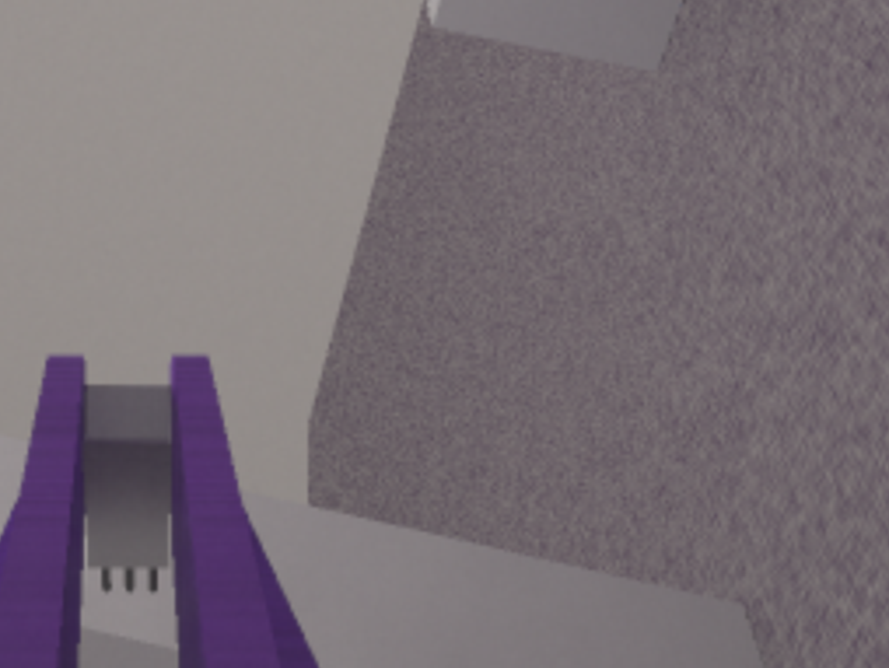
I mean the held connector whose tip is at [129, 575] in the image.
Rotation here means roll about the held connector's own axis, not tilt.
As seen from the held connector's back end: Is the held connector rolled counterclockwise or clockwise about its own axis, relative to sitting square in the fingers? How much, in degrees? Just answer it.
Clockwise, 1°

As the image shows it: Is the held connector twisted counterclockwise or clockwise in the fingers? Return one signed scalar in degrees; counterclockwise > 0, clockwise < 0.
-1
